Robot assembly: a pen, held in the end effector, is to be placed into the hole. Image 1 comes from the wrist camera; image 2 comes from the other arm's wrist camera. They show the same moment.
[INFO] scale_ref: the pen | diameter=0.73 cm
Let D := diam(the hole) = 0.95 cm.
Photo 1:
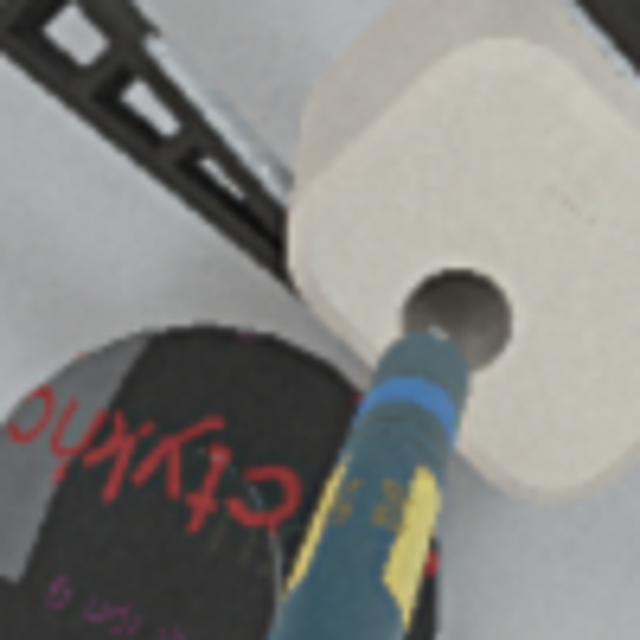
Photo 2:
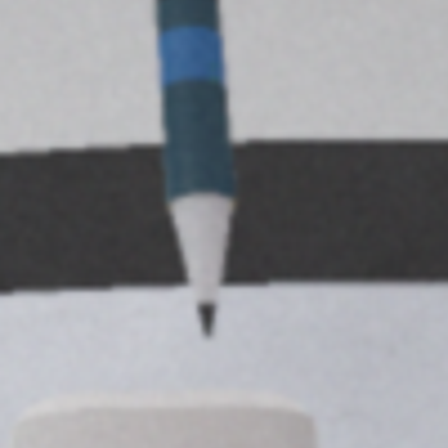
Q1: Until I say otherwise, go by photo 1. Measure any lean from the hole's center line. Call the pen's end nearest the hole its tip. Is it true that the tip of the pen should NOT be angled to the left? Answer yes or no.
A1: no
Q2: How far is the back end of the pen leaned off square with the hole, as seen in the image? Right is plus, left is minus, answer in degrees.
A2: -5°
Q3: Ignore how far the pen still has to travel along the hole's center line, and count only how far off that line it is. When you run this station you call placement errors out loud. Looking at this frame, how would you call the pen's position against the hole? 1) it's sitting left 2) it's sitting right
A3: 1
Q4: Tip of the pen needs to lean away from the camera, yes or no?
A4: No
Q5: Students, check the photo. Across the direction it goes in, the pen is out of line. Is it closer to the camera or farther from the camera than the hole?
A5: Closer
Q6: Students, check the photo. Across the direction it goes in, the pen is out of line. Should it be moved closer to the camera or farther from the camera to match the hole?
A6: Farther
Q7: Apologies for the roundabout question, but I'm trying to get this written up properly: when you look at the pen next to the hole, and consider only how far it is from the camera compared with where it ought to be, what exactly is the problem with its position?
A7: It's too close to the camera
